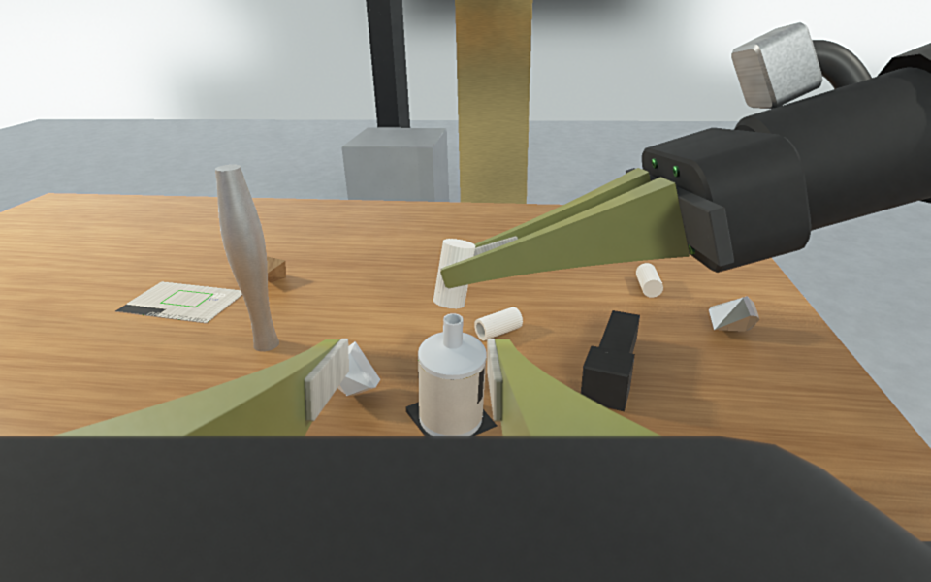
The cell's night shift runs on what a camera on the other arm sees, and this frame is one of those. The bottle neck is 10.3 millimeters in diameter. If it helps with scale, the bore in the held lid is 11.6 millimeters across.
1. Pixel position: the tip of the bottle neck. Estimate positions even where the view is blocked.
x=453, y=319

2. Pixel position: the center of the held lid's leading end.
x=448, y=302

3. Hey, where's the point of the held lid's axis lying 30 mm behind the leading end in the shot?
x=458, y=246

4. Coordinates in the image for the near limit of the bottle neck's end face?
x=453, y=324

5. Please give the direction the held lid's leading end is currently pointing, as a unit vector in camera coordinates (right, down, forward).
[-0.17, 0.93, 0.32]

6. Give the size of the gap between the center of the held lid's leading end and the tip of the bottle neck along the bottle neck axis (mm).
10 mm

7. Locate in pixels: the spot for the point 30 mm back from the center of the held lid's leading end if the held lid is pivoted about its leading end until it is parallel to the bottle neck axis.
x=449, y=251

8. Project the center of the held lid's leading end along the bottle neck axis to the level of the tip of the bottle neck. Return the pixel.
x=448, y=319

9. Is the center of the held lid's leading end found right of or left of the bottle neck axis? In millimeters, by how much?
left, 2 mm

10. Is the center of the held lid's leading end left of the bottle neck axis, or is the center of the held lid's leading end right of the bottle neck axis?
left

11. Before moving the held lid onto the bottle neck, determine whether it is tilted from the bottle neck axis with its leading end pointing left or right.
left

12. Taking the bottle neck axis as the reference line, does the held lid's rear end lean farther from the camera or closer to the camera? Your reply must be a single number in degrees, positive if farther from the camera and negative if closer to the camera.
+14

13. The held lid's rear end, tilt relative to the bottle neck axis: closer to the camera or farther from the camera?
farther
